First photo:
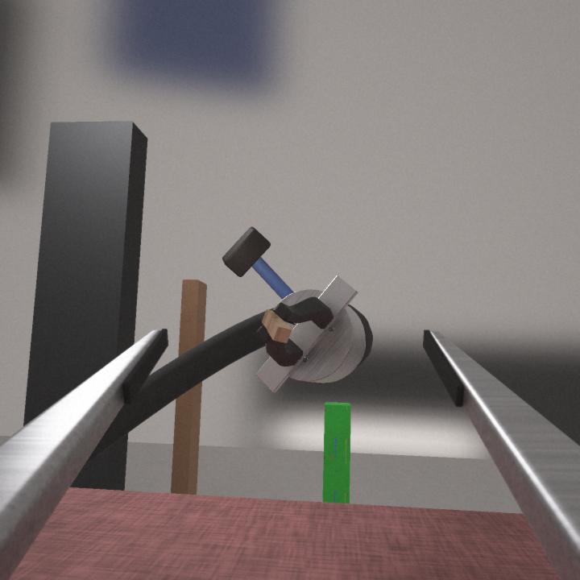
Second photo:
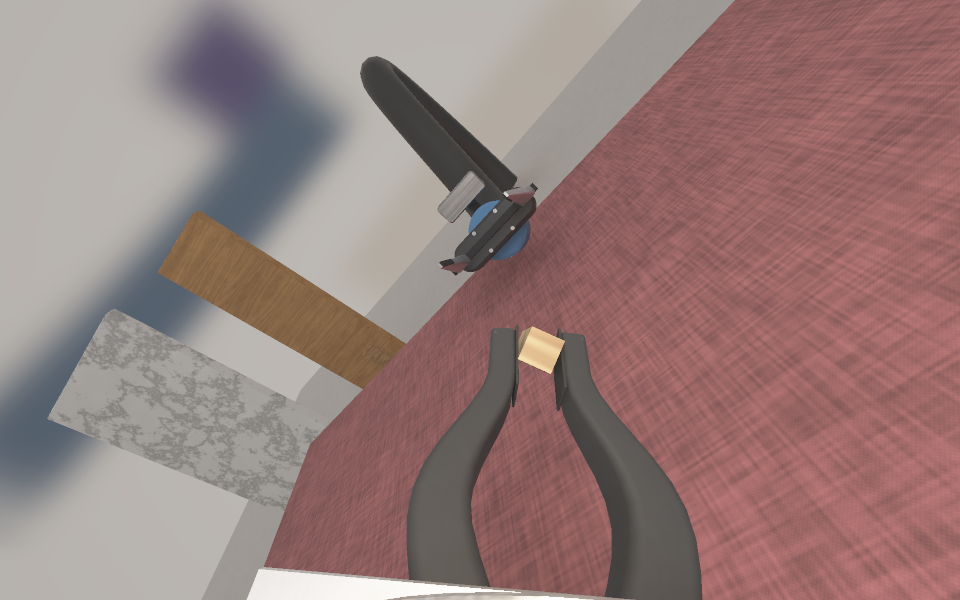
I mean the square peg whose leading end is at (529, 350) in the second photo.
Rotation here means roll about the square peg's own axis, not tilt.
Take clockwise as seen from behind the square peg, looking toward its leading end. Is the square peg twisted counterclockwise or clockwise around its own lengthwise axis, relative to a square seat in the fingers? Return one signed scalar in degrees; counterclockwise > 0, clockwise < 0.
-20
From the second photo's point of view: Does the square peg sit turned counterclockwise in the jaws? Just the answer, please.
No
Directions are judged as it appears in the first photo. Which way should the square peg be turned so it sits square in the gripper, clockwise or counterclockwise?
Clockwise
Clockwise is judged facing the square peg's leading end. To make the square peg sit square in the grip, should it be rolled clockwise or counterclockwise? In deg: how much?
Clockwise, 20 degrees
